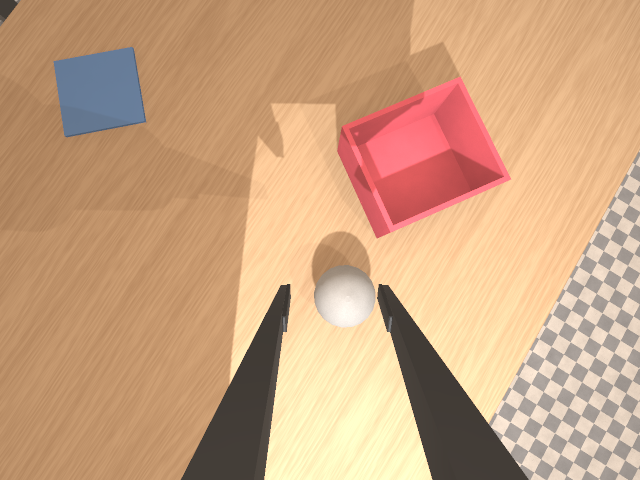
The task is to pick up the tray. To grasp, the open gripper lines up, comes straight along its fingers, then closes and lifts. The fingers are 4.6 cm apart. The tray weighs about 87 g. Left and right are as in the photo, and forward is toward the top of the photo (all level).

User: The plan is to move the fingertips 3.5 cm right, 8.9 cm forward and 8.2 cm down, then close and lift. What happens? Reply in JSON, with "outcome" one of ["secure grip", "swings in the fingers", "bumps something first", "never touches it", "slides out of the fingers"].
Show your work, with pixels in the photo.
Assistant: Open fingertips: (342, 171) and (399, 172)
Their height above the table: 3.1 cm
Way in: clear.
The fingers overlap it by 2.7 cm from their tips.
Width at the pads: 1.2 cm
Once gripped, the pads press on it head-on.
Weight: about 87 g
Center of mass: (413, 166)
The pads can hold that.
Answer: {"outcome": "secure grip"}

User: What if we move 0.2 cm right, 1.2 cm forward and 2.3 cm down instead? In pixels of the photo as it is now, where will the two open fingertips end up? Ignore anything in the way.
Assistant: (297, 268) and (373, 268)

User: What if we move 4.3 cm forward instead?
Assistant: (291, 209) and (376, 209)

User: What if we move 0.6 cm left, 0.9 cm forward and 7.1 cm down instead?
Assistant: (290, 271) and (351, 271)
